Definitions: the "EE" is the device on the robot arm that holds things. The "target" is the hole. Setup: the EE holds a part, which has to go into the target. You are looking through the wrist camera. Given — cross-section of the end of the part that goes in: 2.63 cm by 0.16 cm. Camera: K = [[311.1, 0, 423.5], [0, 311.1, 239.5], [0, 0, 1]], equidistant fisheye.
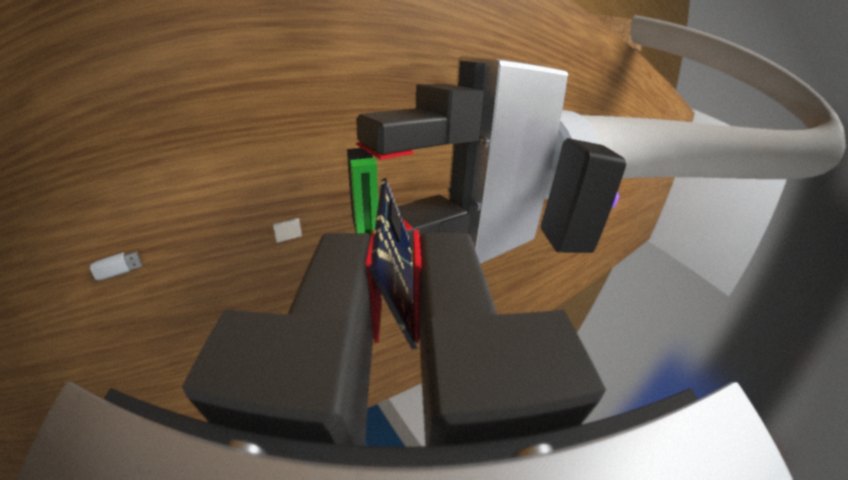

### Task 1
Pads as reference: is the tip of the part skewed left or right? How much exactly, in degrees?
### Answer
left, 1 deg
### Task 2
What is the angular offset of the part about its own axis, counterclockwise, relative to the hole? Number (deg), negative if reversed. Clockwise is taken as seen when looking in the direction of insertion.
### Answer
19
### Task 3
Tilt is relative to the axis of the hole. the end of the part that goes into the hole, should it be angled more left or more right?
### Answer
left
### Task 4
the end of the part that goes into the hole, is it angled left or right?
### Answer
right
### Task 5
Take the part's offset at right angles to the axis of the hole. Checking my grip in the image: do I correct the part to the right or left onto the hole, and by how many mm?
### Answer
Left, 9 mm
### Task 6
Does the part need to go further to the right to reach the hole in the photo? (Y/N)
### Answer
N
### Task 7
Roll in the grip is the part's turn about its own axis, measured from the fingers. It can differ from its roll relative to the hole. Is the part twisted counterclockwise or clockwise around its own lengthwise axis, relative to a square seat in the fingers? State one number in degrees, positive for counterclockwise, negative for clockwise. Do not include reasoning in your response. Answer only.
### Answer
19
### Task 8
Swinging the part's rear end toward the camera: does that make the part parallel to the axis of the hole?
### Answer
no
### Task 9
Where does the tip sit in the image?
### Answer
(396, 210)
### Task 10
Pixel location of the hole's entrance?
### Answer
(367, 206)
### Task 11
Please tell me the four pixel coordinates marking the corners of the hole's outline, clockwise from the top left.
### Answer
(360, 173), (369, 172), (373, 236), (365, 237)
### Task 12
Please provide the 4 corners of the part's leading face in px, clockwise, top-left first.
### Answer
(381, 178), (386, 177), (410, 239), (406, 241)
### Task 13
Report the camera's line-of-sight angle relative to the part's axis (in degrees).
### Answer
26 deg
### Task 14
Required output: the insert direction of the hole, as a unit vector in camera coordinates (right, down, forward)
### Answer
[-0.31, -0.54, 0.78]
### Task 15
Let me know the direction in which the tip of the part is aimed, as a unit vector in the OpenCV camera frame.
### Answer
[-0.07, -0.52, 0.85]
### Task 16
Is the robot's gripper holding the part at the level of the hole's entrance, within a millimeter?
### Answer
no
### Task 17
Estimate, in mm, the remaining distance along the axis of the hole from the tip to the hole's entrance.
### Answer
10 mm
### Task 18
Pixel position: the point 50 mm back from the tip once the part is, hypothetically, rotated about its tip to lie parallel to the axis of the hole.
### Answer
(449, 310)
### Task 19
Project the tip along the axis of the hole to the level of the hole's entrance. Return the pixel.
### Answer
(390, 198)
